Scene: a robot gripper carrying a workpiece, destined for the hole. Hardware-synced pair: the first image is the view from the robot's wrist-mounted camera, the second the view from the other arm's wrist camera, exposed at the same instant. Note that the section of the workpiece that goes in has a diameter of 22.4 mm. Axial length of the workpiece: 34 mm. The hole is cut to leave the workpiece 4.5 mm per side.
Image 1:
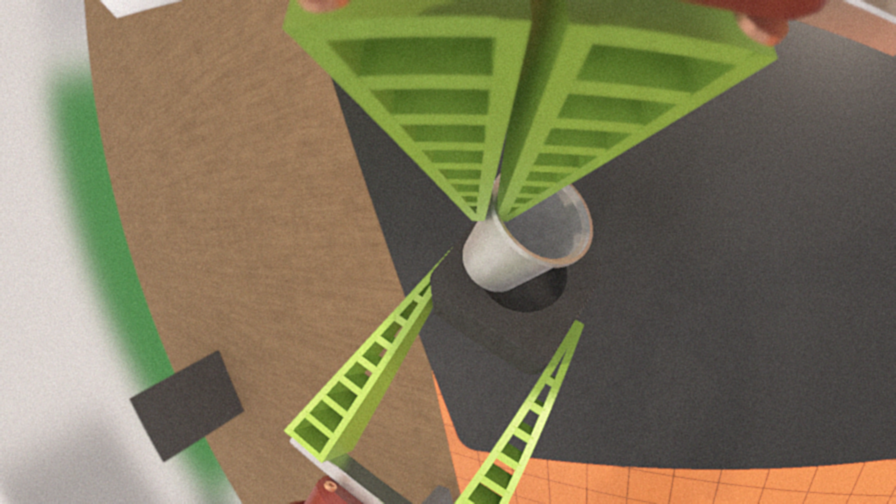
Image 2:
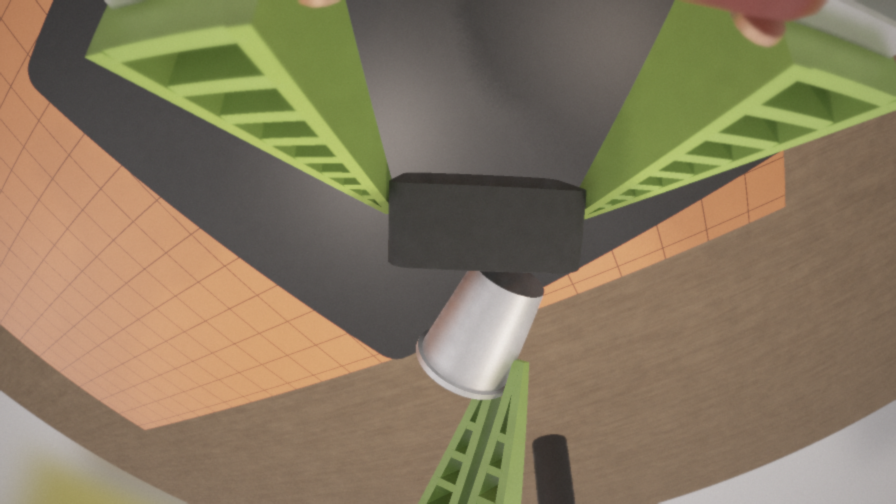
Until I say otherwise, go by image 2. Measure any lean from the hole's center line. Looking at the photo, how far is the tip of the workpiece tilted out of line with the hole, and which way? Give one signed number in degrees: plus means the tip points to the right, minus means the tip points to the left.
21°
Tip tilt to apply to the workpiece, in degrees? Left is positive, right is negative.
+21°
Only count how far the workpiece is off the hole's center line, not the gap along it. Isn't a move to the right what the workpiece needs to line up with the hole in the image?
No
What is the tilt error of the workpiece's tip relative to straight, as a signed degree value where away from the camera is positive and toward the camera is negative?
-8°
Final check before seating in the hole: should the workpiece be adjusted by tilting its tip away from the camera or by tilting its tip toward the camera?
It should be adjusted by tilting its tip 8° away from the camera.
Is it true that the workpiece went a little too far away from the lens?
No
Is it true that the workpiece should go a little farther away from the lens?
Yes
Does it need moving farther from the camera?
Yes.
